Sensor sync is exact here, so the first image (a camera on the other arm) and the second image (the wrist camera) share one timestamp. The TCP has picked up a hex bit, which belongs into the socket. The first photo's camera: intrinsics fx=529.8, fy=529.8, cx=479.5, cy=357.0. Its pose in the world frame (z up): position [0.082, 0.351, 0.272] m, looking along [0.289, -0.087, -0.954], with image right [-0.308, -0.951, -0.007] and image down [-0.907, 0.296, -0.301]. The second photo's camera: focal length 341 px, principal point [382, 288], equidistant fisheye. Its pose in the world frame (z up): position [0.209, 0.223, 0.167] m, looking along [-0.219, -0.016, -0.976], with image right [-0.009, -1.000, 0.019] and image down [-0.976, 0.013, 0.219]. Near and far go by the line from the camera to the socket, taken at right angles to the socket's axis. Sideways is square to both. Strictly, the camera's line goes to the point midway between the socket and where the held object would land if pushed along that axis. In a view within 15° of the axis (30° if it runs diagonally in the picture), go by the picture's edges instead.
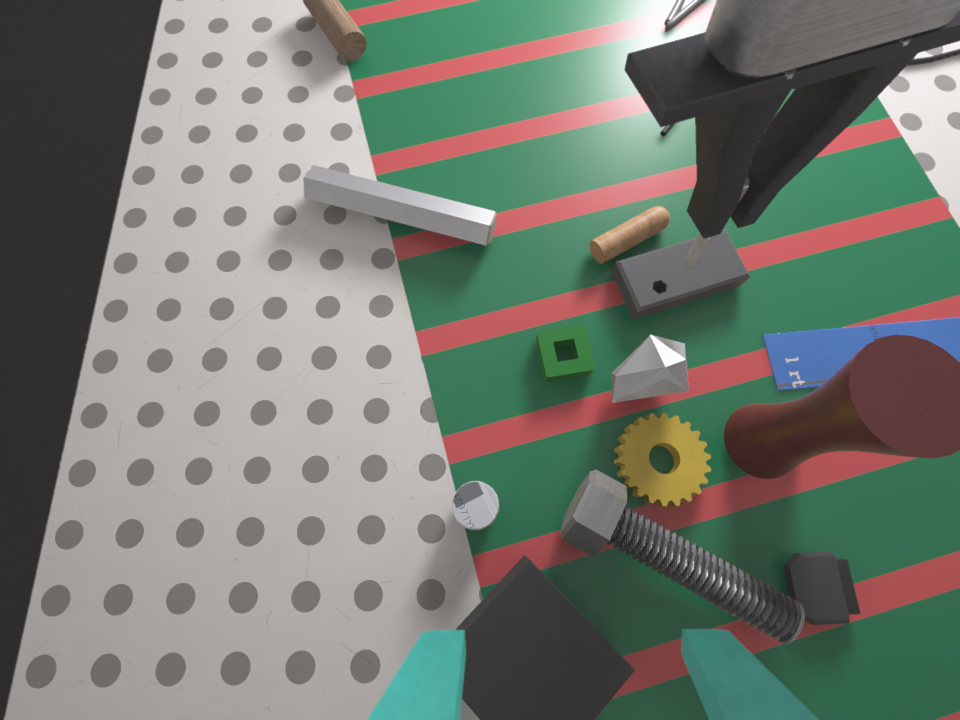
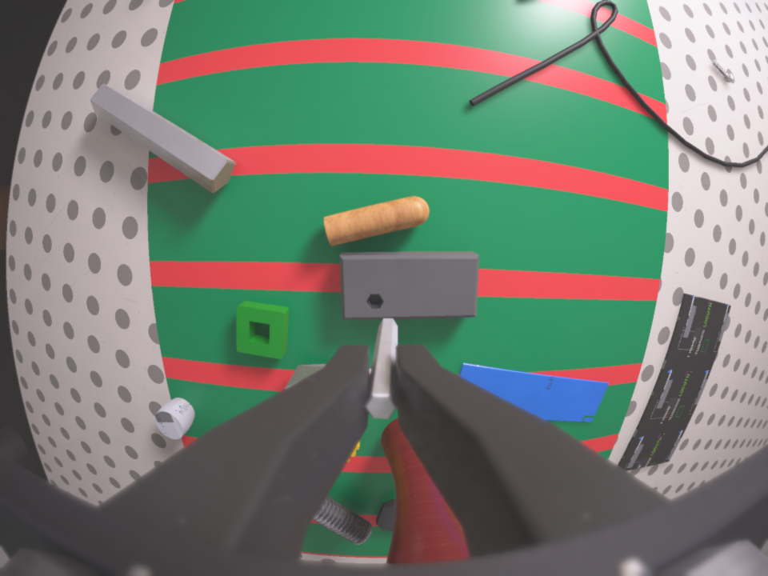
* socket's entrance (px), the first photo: [659, 286]
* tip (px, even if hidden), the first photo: [689, 264]
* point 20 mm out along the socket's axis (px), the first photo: [672, 269]
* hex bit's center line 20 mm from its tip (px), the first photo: [703, 243]
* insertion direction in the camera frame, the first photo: [0.01, 0.30, 0.95]
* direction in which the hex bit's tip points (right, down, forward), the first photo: [0.08, 0.33, 0.94]
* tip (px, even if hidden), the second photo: [388, 325]
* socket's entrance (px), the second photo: [374, 301]
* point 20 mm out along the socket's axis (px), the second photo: [374, 314]
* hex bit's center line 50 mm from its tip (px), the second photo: [383, 380]
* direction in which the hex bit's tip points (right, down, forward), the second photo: [0.04, -0.17, 0.98]
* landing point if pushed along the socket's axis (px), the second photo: [386, 307]
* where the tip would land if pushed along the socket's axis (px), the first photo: [671, 288]
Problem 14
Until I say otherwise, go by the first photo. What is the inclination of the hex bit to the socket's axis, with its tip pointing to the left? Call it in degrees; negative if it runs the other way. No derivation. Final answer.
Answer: -4
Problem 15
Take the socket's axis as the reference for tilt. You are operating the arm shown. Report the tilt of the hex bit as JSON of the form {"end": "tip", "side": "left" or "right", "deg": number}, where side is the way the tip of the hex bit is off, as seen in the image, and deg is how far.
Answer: {"end": "tip", "side": "right", "deg": 4}
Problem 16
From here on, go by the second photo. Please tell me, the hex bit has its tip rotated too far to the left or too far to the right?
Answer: Too far to the right.
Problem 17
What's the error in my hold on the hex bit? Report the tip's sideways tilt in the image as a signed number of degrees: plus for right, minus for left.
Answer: 3°
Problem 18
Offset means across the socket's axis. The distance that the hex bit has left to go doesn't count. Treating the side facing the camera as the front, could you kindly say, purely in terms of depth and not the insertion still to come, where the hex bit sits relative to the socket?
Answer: Behind it
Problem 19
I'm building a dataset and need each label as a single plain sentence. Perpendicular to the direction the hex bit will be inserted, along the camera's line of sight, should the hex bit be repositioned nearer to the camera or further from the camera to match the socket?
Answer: It should be repositioned nearer to the camera.
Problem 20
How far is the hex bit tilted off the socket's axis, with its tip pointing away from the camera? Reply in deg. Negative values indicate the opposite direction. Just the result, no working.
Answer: 3
